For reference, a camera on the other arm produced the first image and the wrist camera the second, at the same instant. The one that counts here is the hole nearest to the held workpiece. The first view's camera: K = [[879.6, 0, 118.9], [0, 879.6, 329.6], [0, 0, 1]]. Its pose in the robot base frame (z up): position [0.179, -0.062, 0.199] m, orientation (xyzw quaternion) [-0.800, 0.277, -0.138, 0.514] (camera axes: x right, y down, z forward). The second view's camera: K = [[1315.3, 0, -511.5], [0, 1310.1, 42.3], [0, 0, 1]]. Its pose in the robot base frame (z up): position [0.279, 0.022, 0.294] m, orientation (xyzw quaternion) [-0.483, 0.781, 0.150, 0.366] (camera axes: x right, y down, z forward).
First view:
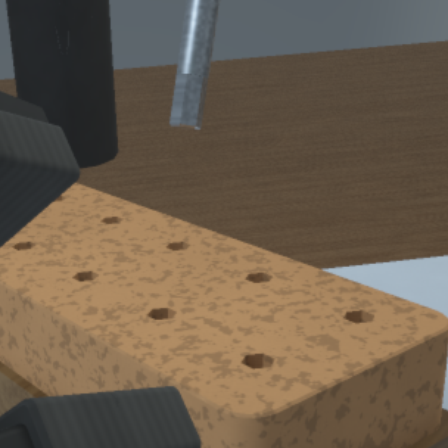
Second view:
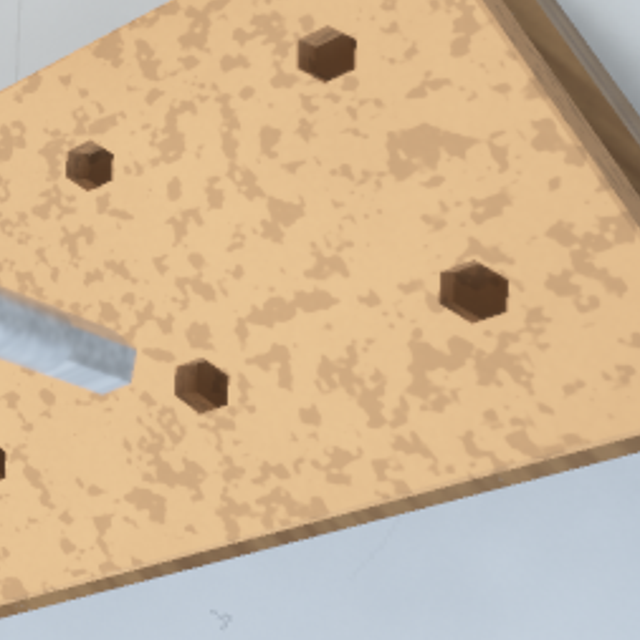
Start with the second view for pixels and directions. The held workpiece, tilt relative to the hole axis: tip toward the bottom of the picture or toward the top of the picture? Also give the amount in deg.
Down, 18°
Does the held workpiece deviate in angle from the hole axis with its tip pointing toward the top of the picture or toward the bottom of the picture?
Down
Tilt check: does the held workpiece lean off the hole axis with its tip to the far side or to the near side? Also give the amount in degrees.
Near side, 11°
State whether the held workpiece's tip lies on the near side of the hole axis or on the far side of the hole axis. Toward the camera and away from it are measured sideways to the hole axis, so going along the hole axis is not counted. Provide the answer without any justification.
Near side
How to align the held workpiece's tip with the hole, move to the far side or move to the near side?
Far side
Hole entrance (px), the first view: [161, 313]
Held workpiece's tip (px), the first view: [185, 128]
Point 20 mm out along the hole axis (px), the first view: [157, 229]
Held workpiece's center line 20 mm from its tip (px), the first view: [200, 24]
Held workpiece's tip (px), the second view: [111, 362]
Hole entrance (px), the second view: [201, 385]
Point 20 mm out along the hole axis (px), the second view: [139, 396]
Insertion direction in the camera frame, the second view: [0.72, 0.12, 0.69]
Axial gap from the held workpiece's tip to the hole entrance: 42.4 mm
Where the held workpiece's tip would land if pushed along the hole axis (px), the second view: [249, 346]
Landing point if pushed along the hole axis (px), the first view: [191, 320]
